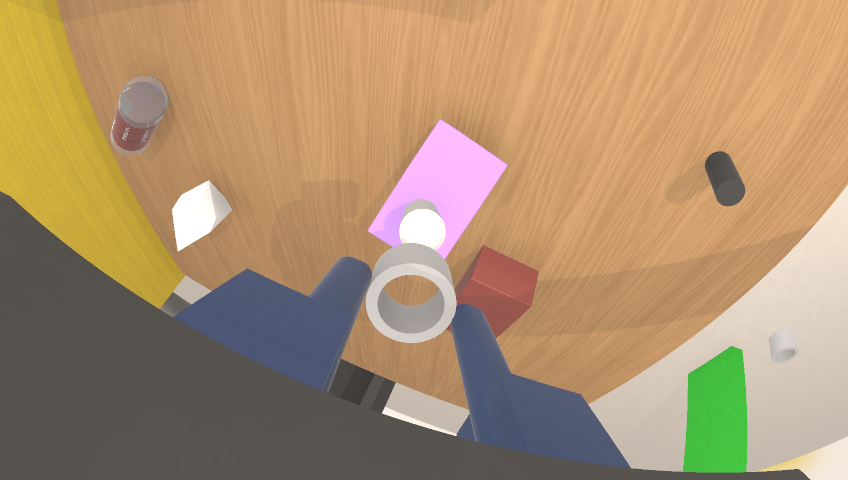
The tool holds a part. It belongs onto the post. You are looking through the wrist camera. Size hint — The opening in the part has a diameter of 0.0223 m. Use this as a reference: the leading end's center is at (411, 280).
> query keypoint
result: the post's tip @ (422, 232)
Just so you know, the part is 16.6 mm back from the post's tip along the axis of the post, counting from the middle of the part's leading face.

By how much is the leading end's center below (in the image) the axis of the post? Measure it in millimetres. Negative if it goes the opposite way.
15
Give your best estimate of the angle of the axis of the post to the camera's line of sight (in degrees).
10
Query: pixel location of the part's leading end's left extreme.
(372, 280)
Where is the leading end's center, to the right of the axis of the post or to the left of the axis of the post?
Left
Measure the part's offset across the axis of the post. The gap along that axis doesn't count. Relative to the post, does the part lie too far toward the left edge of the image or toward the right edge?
It lies too far toward the left edge.
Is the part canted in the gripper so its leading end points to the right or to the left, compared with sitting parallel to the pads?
Left
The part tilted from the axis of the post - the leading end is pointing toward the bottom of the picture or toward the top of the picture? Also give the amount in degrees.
7 degrees up
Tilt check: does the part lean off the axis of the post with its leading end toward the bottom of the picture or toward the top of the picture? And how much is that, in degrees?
7 degrees up
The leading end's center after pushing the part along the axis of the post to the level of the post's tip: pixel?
(411, 268)
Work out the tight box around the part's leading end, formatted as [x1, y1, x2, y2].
[372, 242, 450, 314]
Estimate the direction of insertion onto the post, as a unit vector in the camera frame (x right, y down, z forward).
[-0.02, -0.19, 0.98]
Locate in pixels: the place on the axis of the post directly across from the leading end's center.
(423, 240)
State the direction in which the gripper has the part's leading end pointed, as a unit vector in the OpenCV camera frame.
[-0.02, -0.31, 0.95]
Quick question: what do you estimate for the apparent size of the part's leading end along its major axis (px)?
78
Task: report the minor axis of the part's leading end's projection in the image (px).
71
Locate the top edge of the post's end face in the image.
(422, 214)
